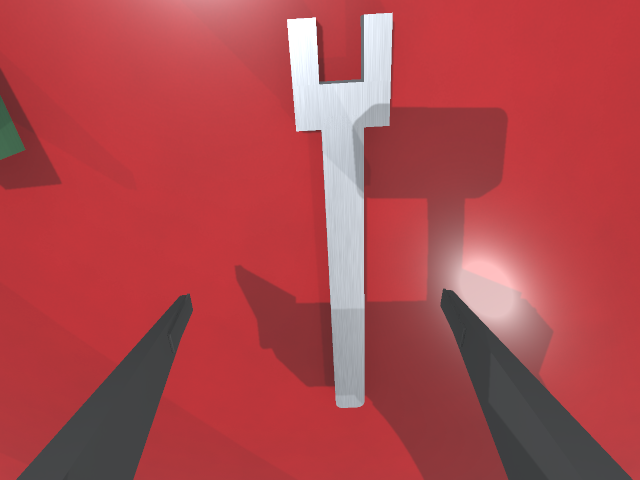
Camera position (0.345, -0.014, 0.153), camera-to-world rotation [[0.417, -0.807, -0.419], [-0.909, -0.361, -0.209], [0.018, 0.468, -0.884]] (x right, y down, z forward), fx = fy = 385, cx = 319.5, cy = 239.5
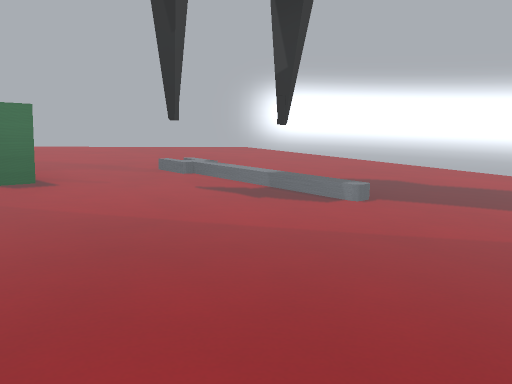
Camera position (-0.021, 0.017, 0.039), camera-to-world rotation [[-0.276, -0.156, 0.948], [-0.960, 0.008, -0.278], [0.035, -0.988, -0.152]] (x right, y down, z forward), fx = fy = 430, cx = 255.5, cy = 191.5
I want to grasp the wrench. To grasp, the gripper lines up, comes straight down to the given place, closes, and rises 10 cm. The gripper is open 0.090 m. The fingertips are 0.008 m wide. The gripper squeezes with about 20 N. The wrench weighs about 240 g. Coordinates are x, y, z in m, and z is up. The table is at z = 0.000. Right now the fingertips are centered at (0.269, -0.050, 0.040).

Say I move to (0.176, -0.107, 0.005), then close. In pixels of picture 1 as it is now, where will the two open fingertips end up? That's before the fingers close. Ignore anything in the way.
(262, 417) and (418, 413)

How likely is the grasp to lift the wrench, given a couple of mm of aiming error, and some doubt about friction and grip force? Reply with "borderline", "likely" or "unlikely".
unlikely
